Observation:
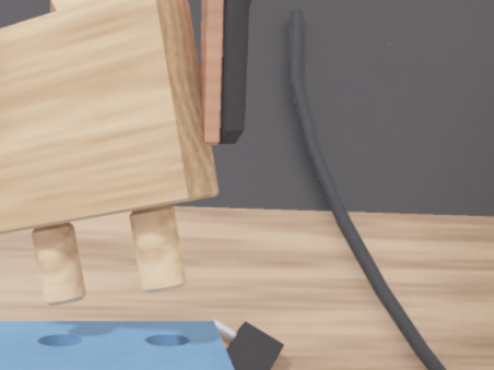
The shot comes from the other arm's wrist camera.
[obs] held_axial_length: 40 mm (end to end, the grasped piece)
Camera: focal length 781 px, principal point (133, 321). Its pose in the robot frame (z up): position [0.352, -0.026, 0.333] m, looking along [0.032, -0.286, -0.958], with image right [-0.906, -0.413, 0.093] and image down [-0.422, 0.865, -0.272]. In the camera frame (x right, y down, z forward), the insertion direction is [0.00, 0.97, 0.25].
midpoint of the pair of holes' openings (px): (113, 340)
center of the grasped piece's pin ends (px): (114, 295)
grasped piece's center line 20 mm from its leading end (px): (89, 161)
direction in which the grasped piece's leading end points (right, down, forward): [0.17, 0.98, 0.14]
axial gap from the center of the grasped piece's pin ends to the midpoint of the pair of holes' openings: 8 mm
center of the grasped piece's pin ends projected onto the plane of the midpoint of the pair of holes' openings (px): (114, 344)

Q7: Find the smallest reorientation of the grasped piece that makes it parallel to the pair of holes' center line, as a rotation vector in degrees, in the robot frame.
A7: [-4, -7, -8]

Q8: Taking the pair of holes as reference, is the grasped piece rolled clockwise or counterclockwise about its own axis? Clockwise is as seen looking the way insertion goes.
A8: clockwise

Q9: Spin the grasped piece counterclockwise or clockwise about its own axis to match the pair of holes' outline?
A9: counterclockwise

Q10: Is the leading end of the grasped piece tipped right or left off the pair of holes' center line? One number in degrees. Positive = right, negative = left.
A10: 9.8

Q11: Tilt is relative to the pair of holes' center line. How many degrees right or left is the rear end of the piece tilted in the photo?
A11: 9.8° left.

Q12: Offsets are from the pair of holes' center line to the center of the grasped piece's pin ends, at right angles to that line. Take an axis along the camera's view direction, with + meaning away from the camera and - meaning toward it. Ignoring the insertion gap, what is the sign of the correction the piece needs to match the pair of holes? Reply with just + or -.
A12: +

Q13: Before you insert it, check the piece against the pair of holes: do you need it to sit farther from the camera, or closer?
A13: Farther

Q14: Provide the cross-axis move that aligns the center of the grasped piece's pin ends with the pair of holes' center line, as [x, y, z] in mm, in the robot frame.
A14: [0.4, -1.1, -2.0]

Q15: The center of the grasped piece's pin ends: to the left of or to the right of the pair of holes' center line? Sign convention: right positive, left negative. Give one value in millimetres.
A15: 0

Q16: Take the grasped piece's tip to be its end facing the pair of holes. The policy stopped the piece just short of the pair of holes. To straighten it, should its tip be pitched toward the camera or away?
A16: Its tip should be pitched away from the camera.

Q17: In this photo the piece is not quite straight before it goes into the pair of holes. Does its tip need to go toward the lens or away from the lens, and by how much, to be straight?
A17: Away from the lens, 6.5°

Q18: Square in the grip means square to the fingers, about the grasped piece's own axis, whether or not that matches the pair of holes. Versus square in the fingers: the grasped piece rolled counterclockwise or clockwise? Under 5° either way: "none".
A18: clockwise
